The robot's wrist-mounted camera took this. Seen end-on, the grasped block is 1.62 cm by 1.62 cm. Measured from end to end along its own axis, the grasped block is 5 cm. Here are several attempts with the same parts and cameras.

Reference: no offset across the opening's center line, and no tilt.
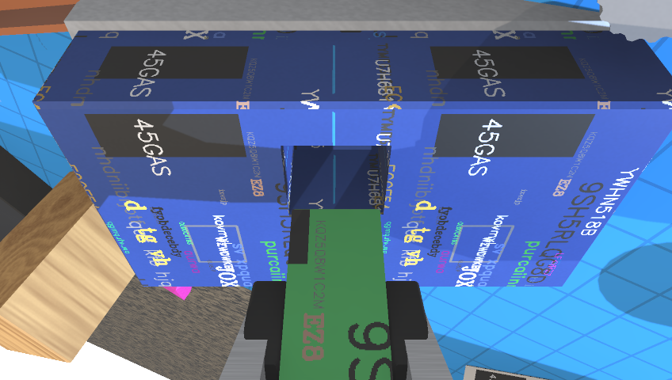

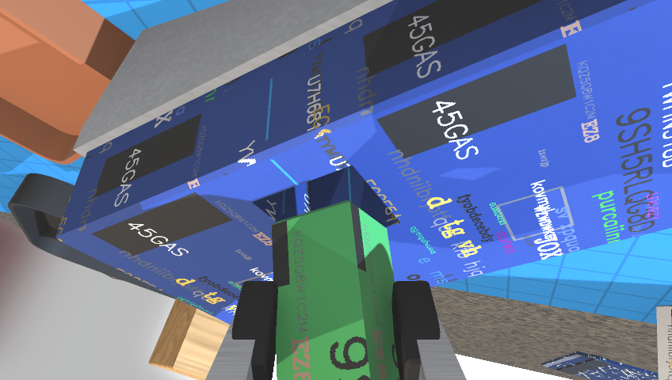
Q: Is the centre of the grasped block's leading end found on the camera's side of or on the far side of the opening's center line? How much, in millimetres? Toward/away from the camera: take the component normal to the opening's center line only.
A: camera's side, 3.3 mm

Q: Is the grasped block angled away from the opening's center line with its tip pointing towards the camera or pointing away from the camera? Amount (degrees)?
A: towards, 11°

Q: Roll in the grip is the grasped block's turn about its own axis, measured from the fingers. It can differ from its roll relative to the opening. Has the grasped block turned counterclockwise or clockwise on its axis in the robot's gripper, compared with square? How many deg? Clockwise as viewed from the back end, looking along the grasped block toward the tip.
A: counterclockwise, 28°

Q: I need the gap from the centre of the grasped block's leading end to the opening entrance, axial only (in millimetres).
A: 4.6 mm

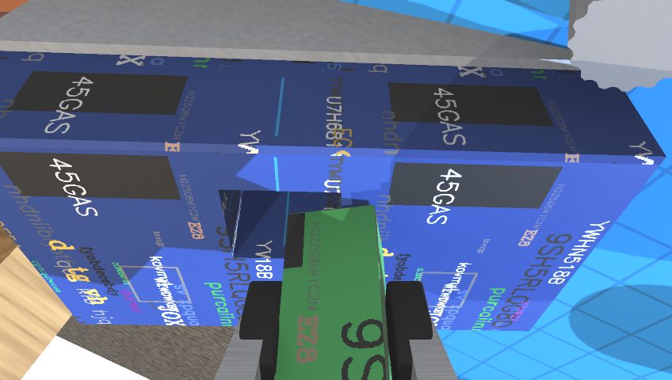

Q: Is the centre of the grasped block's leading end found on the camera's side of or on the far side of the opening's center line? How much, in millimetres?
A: far side, 0.4 mm

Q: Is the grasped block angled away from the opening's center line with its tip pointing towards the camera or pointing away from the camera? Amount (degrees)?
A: 0°

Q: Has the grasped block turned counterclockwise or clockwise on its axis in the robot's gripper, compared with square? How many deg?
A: counterclockwise, 10°

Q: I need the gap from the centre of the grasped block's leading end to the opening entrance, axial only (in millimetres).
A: 0.2 mm

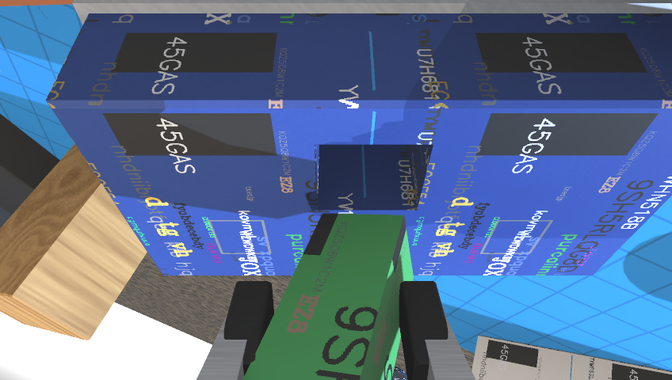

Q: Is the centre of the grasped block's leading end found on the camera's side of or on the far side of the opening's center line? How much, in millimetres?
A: far side, 6.4 mm

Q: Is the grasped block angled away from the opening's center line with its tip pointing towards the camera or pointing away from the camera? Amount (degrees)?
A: away, 18°

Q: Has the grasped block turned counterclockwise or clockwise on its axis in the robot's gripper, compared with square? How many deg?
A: counterclockwise, 12°

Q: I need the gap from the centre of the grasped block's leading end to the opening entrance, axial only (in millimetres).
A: 10.9 mm

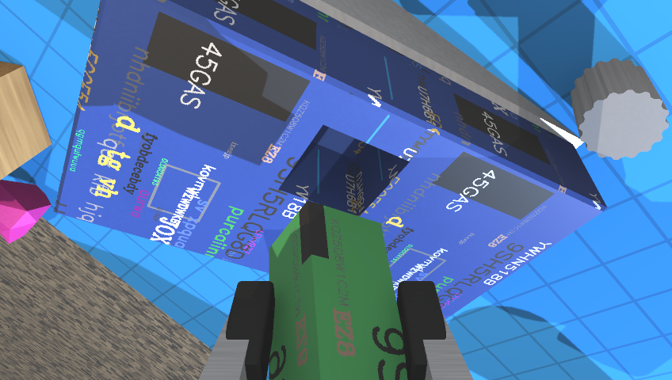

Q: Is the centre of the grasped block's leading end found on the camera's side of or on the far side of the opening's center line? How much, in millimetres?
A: camera's side, 2.8 mm

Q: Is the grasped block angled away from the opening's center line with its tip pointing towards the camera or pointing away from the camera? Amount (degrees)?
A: towards, 1°

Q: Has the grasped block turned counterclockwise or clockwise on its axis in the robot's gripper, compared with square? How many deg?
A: clockwise, 31°

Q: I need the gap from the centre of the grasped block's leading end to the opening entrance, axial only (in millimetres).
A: 18.6 mm

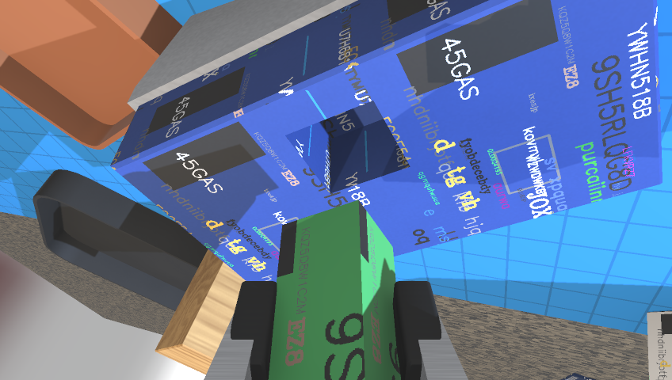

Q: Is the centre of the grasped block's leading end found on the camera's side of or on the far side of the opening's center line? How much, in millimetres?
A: camera's side, 1.2 mm

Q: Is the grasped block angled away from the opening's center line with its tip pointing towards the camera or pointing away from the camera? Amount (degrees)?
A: 0°

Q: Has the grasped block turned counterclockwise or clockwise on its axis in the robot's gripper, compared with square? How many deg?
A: counterclockwise, 27°

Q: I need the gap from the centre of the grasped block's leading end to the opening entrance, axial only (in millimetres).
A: 25.1 mm

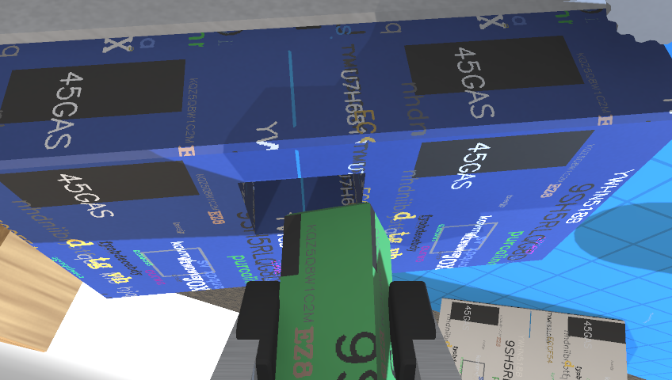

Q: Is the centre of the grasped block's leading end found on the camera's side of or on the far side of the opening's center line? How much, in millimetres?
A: far side, 2.5 mm

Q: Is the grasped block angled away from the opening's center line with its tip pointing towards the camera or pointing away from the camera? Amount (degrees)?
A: away, 2°

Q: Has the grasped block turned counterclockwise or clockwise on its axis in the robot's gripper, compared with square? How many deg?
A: counterclockwise, 18°

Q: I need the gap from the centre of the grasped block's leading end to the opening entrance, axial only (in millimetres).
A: 3.4 mm

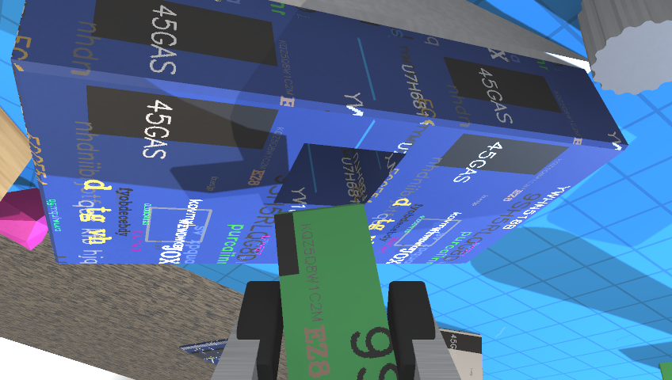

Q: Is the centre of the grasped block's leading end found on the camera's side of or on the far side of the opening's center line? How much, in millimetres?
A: camera's side, 3.2 mm

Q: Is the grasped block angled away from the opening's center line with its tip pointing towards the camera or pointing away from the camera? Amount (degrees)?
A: away, 2°

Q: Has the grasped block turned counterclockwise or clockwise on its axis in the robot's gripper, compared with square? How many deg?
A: clockwise, 1°

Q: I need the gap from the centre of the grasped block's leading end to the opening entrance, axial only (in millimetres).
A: 11.8 mm
